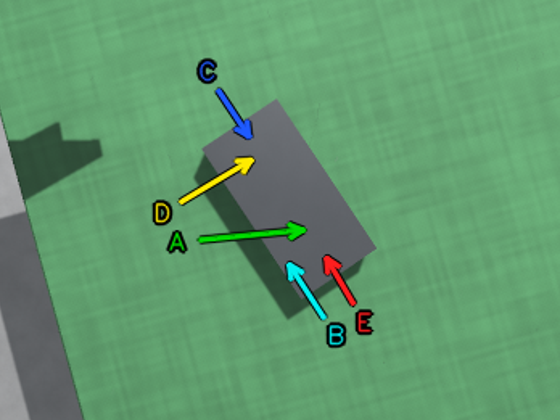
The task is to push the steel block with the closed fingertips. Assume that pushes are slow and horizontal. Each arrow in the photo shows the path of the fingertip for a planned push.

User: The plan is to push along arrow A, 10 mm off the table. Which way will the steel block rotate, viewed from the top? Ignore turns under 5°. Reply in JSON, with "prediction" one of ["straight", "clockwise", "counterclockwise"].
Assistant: {"prediction": "counterclockwise"}
